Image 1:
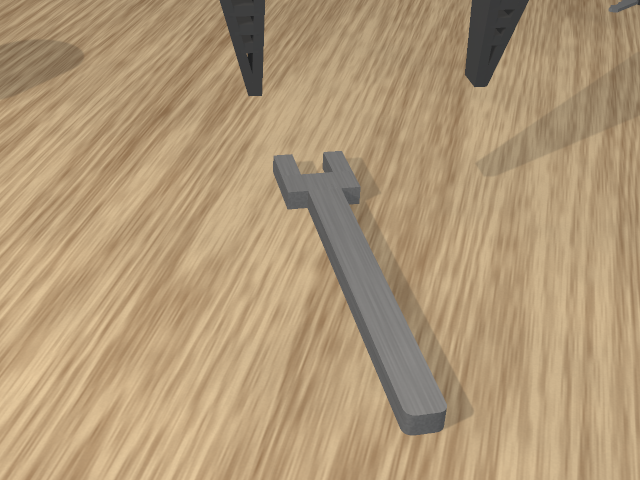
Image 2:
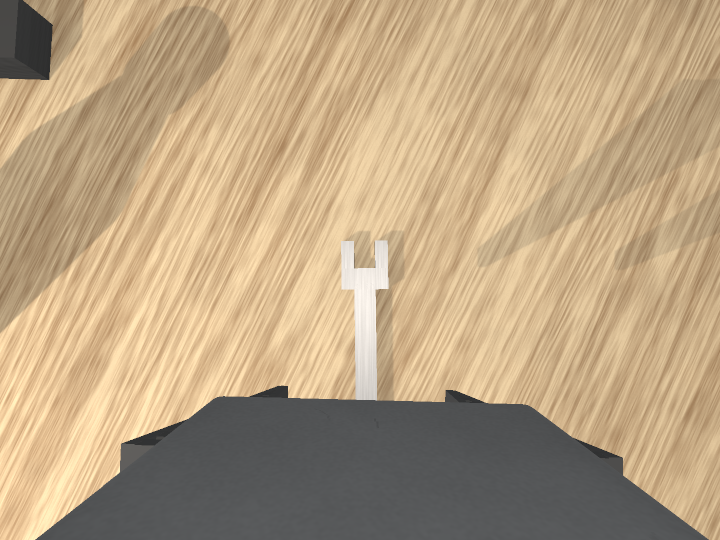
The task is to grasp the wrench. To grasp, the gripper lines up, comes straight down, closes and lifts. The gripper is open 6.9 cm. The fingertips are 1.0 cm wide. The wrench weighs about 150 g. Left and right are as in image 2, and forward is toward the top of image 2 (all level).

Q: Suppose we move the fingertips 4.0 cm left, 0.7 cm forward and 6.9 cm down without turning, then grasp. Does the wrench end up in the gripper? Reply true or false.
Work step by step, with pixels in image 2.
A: Open fingertips: (248, 349) and (356, 352)
Their height above the table: 0.5 cm
Way in: a finger hits the wrench at (356, 345).
Answer: false

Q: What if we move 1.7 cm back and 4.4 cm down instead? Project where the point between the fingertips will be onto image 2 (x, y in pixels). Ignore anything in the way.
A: (365, 404)

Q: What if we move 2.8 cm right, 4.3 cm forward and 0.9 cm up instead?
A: (433, 301)
